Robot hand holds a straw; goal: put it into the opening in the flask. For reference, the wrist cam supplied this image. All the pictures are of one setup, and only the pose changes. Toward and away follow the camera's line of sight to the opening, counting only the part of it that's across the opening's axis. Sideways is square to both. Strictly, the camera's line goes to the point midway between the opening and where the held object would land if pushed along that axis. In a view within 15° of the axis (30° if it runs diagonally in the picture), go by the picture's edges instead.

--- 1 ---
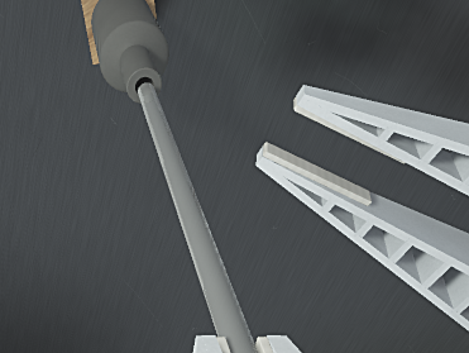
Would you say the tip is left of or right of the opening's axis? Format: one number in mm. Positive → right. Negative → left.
0.0

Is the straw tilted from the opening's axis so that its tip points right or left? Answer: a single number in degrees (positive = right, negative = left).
0
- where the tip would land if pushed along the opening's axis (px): (144, 86)

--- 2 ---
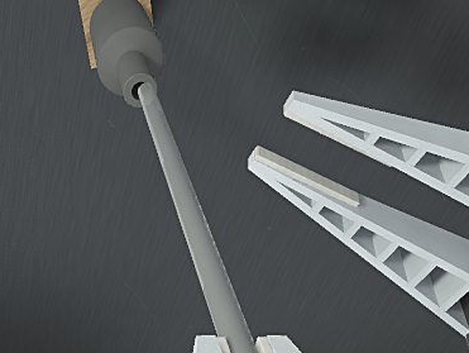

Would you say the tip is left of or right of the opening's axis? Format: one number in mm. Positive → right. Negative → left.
2.0

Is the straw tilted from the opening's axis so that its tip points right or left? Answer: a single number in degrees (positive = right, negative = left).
0
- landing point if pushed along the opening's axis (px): (142, 81)

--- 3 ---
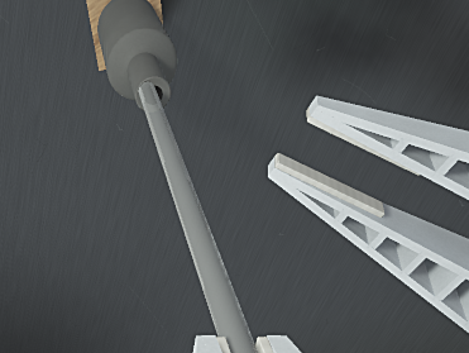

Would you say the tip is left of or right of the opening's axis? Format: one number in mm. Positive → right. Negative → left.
-1.5

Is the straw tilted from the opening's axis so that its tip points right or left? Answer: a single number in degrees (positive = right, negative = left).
0
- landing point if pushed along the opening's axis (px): (146, 90)

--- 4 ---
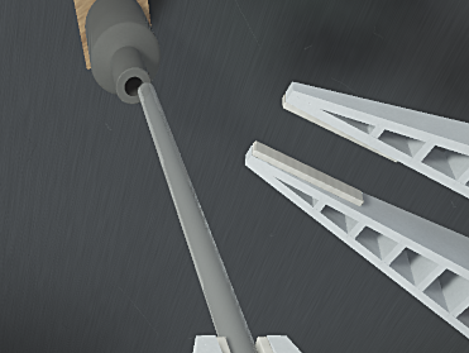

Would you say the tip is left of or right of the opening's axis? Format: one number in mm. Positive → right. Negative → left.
3.7

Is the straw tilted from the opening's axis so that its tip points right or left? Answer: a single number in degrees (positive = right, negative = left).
0
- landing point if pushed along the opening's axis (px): (145, 89)

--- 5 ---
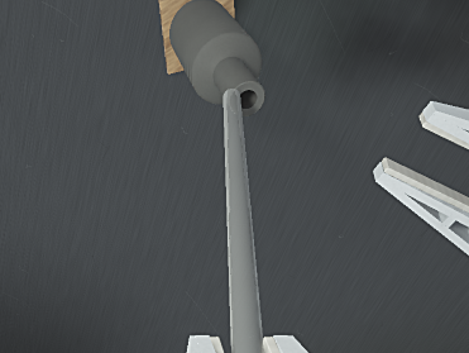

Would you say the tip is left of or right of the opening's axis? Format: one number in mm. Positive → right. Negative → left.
-7.0

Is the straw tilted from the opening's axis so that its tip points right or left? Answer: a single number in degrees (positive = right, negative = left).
11
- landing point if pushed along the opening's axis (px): (229, 93)

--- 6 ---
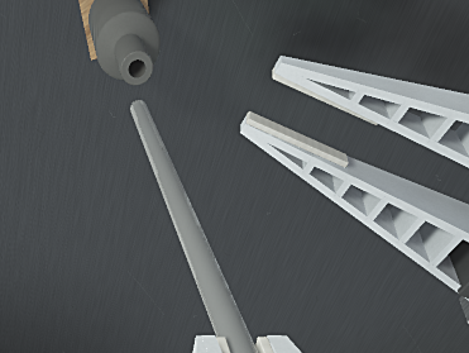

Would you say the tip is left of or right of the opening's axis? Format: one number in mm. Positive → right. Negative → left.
-4.9

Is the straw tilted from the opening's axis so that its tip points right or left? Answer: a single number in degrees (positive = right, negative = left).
-1
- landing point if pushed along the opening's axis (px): (130, 85)

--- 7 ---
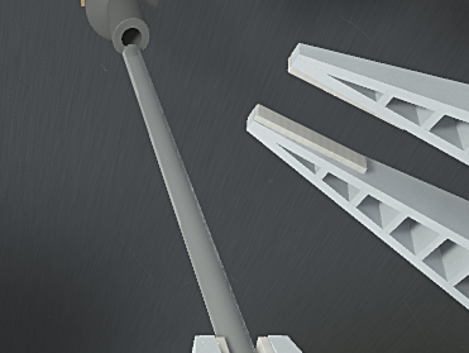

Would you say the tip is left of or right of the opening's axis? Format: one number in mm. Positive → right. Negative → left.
-1.4

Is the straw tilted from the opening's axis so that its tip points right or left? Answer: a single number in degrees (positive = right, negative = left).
-2
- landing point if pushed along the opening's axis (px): (131, 52)

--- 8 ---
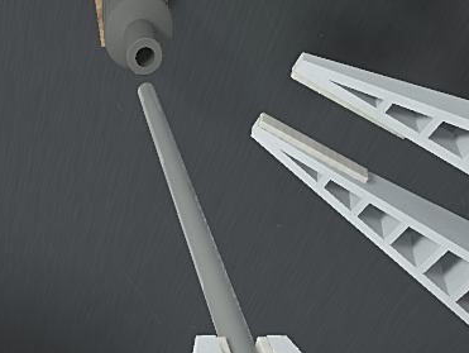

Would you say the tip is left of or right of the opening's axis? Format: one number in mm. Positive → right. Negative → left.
-2.5

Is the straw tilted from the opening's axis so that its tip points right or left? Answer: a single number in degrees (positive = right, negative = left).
-3
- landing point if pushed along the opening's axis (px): (144, 85)
